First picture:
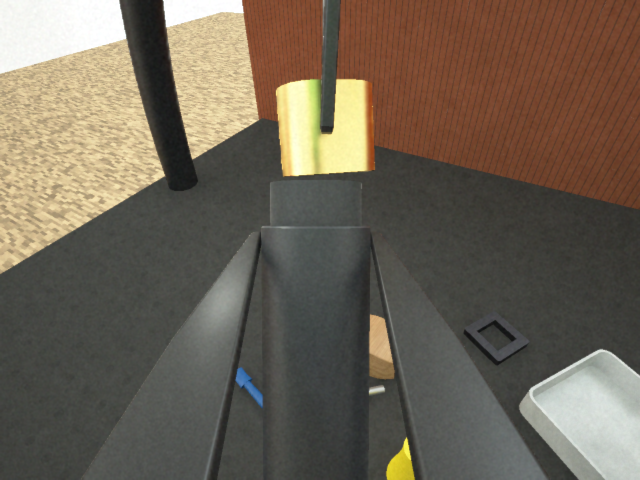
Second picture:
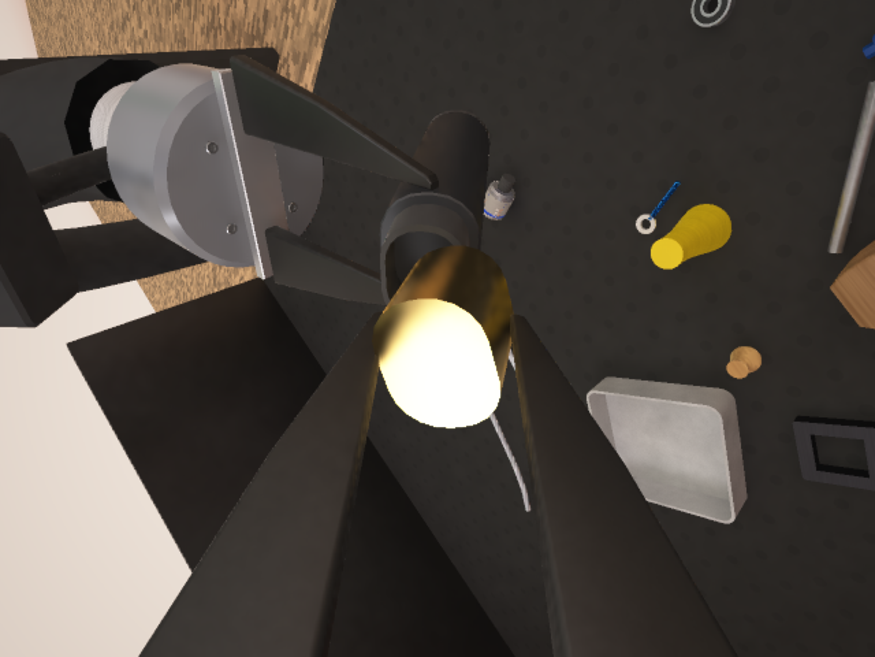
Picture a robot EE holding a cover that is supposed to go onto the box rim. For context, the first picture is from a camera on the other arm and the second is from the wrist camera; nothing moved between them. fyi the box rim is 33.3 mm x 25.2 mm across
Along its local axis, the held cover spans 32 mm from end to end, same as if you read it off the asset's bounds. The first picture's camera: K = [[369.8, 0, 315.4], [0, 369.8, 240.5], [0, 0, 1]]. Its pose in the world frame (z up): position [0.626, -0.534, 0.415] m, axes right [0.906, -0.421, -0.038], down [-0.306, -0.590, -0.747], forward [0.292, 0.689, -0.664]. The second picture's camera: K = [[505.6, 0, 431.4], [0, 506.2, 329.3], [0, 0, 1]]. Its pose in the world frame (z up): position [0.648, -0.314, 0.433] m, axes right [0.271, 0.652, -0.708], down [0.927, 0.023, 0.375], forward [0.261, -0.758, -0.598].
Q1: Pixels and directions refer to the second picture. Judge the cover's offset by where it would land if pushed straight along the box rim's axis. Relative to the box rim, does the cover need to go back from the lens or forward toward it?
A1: Forward toward the lens, 3.3 mm.
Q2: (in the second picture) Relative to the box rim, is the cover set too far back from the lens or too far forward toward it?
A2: Too far back from the lens, 3.3 mm.
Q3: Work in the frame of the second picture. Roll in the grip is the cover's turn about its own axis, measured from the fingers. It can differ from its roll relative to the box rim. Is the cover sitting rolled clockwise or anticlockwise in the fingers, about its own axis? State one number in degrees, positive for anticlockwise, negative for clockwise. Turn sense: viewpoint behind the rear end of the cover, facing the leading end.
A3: 17
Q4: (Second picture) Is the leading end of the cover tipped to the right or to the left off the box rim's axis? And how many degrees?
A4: 8 degrees right
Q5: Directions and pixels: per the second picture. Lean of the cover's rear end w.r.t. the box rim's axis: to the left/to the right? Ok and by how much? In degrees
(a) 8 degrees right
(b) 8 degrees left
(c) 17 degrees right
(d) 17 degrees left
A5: b
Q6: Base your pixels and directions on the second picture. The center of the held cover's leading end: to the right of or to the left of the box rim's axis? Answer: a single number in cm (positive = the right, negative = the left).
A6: 1.28
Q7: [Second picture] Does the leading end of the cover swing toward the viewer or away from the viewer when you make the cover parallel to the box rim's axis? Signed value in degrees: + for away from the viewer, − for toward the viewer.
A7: -3
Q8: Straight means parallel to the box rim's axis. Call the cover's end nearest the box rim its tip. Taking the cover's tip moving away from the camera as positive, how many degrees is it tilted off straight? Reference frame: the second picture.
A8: 3°
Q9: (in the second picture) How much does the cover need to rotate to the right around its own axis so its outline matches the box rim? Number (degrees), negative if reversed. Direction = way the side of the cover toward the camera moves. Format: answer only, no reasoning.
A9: 18
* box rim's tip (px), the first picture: (315, 183)
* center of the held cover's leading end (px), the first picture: (328, 173)
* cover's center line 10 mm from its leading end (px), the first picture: (327, 147)
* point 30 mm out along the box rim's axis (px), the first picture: (315, 100)
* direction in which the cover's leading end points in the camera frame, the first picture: [0.07, 0.98, 0.19]
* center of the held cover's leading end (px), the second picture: (462, 305)
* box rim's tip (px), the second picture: (422, 277)
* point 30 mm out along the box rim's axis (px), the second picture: (406, 337)
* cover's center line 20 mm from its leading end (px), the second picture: (447, 341)
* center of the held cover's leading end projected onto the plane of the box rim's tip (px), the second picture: (463, 295)
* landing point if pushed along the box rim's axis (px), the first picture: (328, 186)
